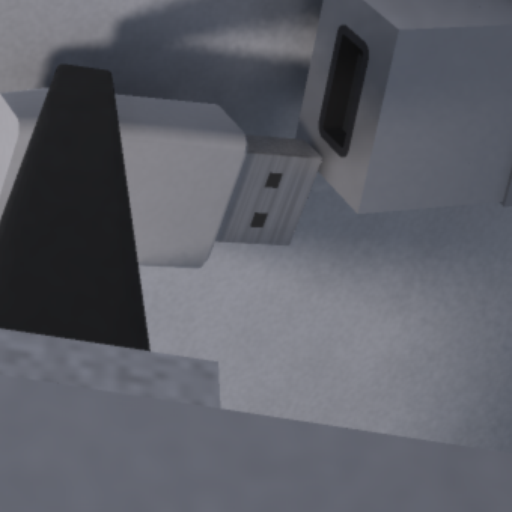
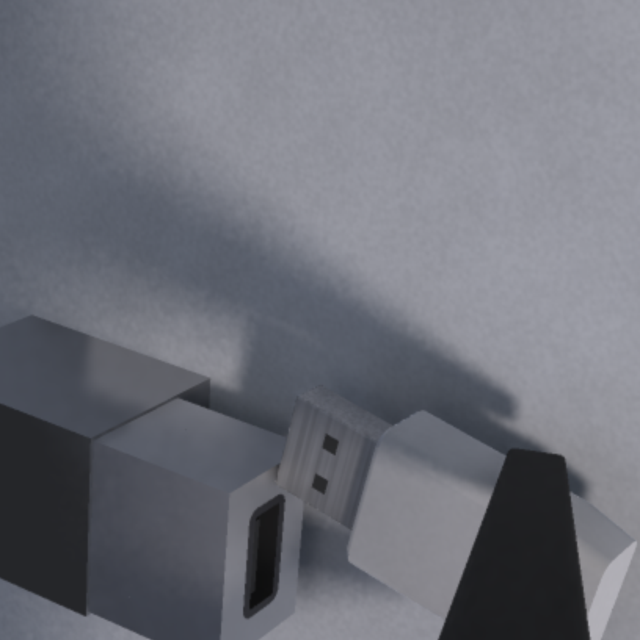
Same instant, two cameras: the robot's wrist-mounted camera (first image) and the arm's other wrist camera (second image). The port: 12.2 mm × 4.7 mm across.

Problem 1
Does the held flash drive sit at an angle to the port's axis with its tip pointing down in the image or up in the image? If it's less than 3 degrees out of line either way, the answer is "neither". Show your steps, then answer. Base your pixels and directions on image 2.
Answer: Tip at (296, 433)
30 mm back along its center line: (520, 564)
If it were straight, that would be at (534, 519)
The difference has a component of 46.7 px down in the image
At about 9.59 px/mm, that's 46.7 / 9.59 = 4.9 mm
Its tail end leans asin(4.9 / 30) = 9° that way, so its tip points up in the image
=> up

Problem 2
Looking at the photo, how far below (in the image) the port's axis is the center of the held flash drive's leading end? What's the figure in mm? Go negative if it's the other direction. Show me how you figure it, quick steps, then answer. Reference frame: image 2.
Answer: Tip at (296, 433), port at (264, 556)
Gap along the axis ≈ 1.2 mm
Pushed straight in, it lands at (287, 430)
Its miss has a component of 126.1 px up in the image
Scale that way ≈ 8.89 px/mm
Offset = 126.1 / 8.89 = 14.2 mm
=> -14.2

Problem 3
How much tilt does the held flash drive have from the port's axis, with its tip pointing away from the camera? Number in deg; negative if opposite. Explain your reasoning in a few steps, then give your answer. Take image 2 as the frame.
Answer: If it were straight, the held flash drive would be seen about 61° from end-on
It's seen about 65° from end-on
Its tail end leans 65 - 61 = 4° away from the camera, so its tip points toward the camera
=> -4

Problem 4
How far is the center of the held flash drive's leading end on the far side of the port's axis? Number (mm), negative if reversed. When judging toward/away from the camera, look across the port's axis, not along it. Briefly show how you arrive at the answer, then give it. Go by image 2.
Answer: Image 2: tip at (296, 433), port at (264, 556)
Image 1: tip at (297, 193), port at (343, 91)
Let g be the gap along the axis, d the offset away from image 2's camera, and s the offset downward in image 2
s ≈ -14.2 mm
In image 2 it looks -1.9 mm out along the axis: 0.88 g + 0.47 d + 0.02 s = -1.9
In image 1 it looks 11.5 mm across the axis (down is positive): -0.89 d - 0.46 s = 11.5
Solving: g = 1.1 mm, d = -5.6 mm
=> -5.6

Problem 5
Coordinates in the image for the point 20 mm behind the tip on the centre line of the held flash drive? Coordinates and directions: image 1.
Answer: (149, 182)

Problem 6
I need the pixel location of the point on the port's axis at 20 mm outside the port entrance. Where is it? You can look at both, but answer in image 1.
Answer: (180, 100)

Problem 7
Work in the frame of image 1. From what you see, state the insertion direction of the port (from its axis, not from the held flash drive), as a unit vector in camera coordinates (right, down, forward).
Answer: [0.95, -0.02, 0.32]

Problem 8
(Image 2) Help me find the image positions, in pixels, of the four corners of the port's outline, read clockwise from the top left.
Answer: (255, 517), (279, 501), (272, 593), (248, 611)

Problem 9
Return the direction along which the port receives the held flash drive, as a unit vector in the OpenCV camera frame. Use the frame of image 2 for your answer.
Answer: [-0.87, -0.27, 0.42]

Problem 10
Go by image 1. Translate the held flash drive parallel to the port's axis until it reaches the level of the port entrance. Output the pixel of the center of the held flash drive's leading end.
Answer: (306, 192)

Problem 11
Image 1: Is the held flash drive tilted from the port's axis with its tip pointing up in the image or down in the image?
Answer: down

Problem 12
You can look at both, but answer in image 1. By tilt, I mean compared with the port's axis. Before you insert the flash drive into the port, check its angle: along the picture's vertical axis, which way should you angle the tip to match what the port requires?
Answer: Up
